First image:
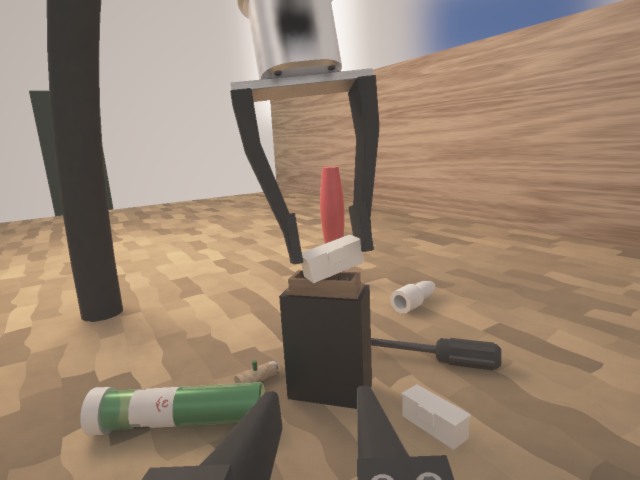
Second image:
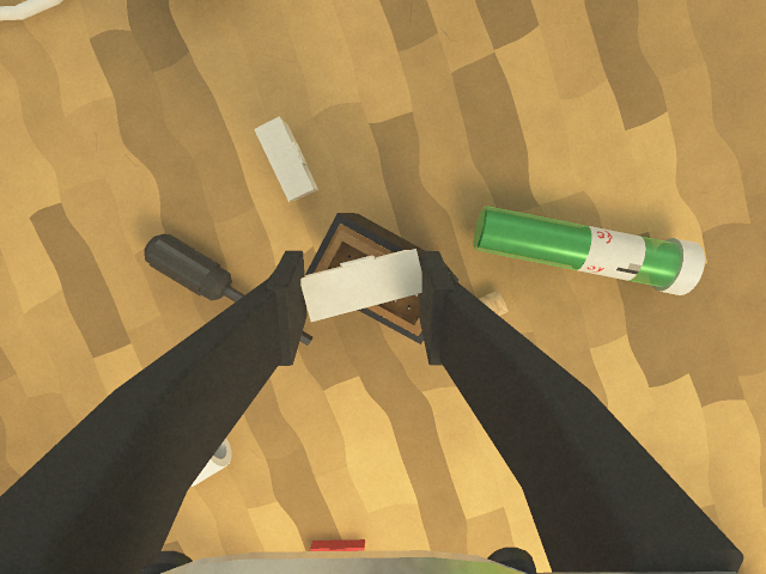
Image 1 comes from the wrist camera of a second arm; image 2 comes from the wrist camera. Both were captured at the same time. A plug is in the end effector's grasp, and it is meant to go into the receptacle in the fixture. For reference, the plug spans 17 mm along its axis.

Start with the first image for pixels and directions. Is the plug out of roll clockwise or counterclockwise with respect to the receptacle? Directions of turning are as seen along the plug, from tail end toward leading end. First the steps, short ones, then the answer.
Across its leading end, its midline runs from [308, 280] to [358, 259]
Matched to the receptacle, that would run from [307, 271] to [362, 267]
So it's rolled about 43° counterclockwise
So: Counterclockwise
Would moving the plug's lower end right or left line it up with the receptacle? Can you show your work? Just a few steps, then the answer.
Leading end at [334, 269], receptacle at [324, 275]
Gap along the axis ≈ 3.9 mm
Pushed straight in, it lands at [334, 275]
Its miss has a component of 10.1 px right
Scale that way ≈ 1.48 px/mm
Offset = 10.1 / 1.48 = 6.8 mm
So: Left
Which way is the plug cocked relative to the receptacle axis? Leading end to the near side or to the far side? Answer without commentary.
Far side
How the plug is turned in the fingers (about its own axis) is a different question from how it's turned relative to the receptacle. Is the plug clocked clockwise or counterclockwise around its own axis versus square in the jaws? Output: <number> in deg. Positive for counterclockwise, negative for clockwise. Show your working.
Across its leading end, its midline runs from [308, 280] to [358, 259]
Square in the fingers, that would run from [306, 277] to [361, 262]
So it's rolled about 14° counterclockwise
So: 14
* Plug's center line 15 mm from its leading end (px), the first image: [330, 249]
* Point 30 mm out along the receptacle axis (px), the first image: [322, 232]
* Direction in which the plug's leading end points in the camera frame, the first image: [0.21, 0.92, 0.33]
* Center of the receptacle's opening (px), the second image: [378, 283]
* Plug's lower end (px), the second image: [360, 281]
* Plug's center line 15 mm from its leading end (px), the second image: [363, 284]
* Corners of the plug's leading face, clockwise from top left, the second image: [303, 275], [405, 249], [414, 286], [314, 313]
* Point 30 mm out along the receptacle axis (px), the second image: [373, 297]
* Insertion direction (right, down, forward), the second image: [0.05, -0.16, 0.99]
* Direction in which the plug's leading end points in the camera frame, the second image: [-0.13, -0.09, 0.99]
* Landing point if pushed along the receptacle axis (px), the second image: [361, 280]
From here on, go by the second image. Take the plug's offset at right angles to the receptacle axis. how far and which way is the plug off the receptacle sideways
6.7 mm left
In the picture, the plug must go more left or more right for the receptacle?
More right
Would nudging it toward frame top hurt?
Yes
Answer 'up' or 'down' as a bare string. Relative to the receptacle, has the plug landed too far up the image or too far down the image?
up
